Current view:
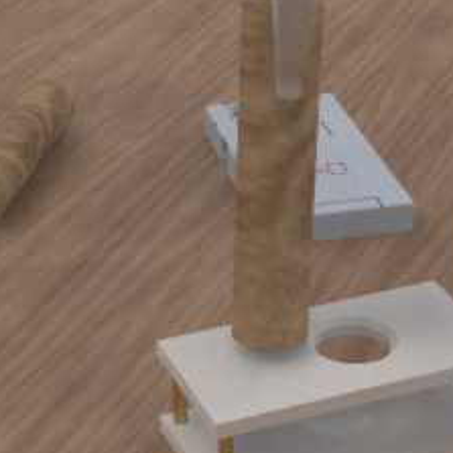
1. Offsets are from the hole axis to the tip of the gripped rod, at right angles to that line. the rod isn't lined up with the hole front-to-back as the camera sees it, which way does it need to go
back, away from the camera

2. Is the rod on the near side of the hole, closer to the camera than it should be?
Yes

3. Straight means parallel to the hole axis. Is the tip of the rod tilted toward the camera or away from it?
toward

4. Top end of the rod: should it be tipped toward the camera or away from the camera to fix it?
toward

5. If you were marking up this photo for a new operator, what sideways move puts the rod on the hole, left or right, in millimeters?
Right, 27.5 mm

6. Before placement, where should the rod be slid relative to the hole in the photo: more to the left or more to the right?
It should be slid more to the right.
